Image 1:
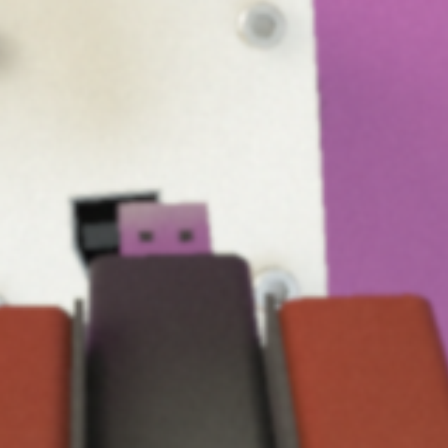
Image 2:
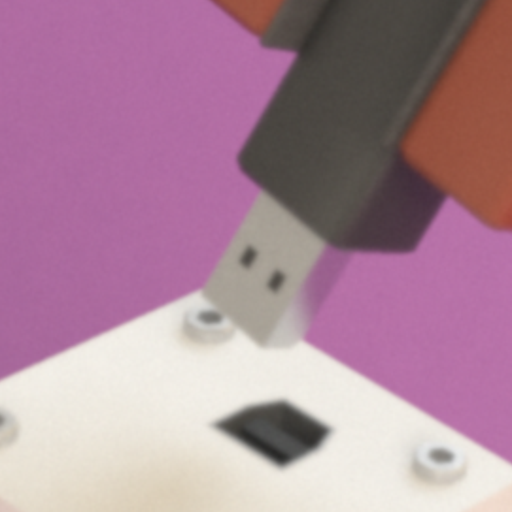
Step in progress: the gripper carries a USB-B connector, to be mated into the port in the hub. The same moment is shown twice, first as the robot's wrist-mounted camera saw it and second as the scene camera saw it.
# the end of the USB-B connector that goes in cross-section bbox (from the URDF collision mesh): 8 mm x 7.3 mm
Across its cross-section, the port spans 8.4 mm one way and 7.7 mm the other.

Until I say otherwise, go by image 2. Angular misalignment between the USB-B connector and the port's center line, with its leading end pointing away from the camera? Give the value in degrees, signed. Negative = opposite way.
-11

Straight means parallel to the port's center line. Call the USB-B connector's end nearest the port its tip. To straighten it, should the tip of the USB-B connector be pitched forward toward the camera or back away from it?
The tip should be pitched back away from the camera.

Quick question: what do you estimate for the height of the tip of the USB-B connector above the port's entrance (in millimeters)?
10.7 mm

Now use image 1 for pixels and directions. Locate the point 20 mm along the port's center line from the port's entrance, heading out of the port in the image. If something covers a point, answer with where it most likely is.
[161, 274]

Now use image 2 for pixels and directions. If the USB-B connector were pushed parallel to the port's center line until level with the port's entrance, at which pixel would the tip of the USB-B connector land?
[244, 425]

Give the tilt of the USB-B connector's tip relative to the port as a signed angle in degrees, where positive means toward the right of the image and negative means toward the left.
-24°

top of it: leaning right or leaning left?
right

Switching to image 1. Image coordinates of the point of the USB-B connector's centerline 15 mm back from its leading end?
[171, 335]

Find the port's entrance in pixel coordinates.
[117, 235]

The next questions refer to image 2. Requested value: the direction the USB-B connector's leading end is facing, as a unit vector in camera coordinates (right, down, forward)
[-0.51, 0.81, 0.28]

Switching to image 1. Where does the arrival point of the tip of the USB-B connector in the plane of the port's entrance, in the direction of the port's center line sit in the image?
[140, 216]

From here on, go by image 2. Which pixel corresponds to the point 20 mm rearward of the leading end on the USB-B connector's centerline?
[369, 132]

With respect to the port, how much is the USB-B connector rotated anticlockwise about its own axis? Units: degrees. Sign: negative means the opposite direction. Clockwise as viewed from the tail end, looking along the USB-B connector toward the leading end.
1

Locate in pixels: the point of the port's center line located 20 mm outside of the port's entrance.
[297, 237]

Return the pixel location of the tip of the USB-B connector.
[254, 323]

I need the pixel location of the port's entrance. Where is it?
[277, 430]

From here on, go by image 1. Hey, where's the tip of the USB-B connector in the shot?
[164, 234]

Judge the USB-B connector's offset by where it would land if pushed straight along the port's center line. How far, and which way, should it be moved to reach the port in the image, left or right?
2.3 mm left
